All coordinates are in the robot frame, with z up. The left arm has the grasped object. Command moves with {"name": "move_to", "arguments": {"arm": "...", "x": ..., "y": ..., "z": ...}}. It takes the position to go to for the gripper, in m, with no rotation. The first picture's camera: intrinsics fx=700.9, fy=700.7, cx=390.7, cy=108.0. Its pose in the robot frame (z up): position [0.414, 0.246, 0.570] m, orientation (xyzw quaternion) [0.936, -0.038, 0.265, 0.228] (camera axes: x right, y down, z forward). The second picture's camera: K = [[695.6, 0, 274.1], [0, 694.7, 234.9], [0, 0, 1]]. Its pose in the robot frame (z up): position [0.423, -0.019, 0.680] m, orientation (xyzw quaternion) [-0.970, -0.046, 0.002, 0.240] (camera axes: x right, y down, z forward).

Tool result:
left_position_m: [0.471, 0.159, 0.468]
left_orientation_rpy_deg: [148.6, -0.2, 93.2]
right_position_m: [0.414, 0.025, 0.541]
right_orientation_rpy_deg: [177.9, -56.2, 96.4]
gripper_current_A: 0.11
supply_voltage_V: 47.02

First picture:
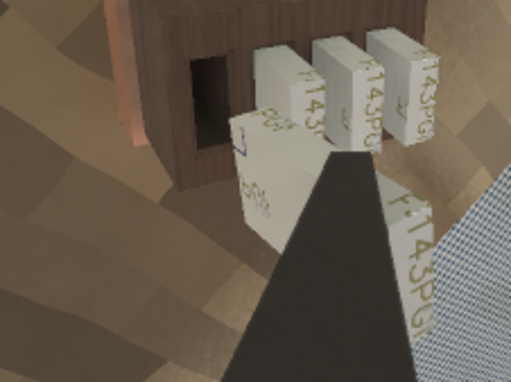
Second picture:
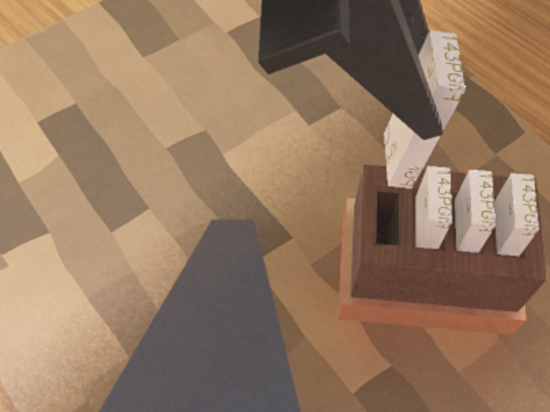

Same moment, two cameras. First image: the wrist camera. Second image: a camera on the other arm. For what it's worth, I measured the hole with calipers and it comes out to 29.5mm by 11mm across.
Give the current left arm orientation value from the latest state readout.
[148.6, -0.2, 93.2]
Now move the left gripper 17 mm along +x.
{"name": "move_to", "arguments": {"arm": "left", "x": 0.488, "y": 0.159, "z": 0.468}}
